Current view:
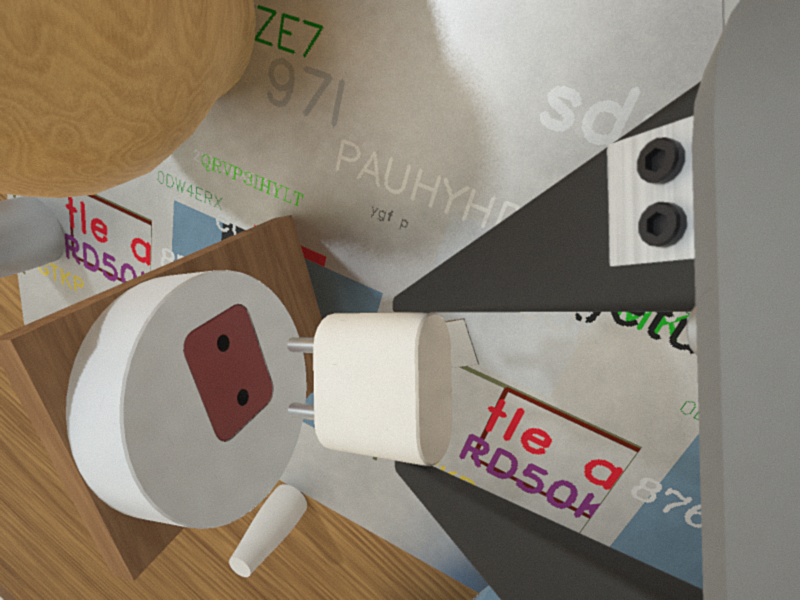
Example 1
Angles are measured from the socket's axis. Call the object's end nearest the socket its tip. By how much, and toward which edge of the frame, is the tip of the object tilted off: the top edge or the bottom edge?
3° toward the top edge
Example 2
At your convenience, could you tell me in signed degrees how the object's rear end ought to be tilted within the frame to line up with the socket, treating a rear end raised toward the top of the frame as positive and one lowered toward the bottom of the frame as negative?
+3°
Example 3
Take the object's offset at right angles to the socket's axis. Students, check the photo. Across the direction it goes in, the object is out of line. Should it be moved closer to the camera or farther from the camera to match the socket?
Closer
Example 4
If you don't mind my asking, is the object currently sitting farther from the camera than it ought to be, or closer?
farther
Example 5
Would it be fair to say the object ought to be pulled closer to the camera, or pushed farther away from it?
pulled
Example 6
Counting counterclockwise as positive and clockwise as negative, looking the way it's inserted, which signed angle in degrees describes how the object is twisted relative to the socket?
-24°
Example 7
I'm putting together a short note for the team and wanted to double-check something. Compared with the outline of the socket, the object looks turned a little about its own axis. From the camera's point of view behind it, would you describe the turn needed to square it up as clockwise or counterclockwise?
Counterclockwise
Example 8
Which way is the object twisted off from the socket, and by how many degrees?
Clockwise, 24°
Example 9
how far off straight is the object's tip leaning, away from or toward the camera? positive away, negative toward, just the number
+7°
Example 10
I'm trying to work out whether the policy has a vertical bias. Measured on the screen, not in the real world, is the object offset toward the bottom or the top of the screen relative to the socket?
Bottom
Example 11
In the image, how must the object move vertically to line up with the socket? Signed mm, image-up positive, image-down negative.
+1.8 mm
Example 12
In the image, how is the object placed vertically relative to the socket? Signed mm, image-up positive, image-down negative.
-1.8 mm
